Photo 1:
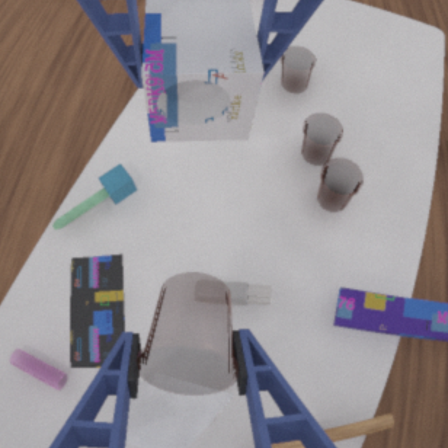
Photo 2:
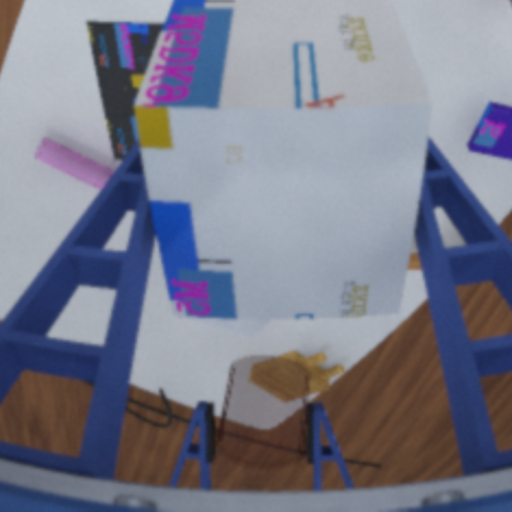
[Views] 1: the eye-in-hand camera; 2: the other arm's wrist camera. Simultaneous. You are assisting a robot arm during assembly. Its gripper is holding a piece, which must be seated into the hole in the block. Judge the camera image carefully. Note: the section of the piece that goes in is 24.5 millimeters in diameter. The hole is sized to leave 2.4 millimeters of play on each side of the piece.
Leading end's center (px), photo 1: (195, 296)
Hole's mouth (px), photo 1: (194, 104)
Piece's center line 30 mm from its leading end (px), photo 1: (186, 370)
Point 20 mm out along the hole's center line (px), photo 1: (196, 147)
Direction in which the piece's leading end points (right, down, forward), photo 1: [0.10, -0.49, 0.87]
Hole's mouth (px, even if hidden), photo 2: (271, 255)
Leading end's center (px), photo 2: (270, 371)
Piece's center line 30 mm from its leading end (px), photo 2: (260, 442)
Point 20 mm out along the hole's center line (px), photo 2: (272, 306)
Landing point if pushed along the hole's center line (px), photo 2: (262, 222)
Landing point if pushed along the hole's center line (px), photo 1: (189, 119)
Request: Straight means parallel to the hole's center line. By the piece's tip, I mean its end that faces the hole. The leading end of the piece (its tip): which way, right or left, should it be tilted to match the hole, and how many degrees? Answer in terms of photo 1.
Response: Left, 6.2°
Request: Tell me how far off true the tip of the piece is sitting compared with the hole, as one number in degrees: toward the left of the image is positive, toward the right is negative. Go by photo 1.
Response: -6.2°
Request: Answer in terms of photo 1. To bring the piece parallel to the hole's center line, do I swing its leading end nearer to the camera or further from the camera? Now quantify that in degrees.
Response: Nearer, 31.1°
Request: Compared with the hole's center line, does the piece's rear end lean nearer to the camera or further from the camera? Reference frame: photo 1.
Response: Nearer
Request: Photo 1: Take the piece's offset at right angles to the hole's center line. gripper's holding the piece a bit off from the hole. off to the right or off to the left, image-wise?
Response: to the left
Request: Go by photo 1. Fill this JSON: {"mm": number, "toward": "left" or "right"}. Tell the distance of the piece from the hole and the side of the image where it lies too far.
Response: {"mm": 2.4, "toward": "left"}
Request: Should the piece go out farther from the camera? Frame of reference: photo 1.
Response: No
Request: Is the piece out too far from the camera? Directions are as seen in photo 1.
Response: Yes
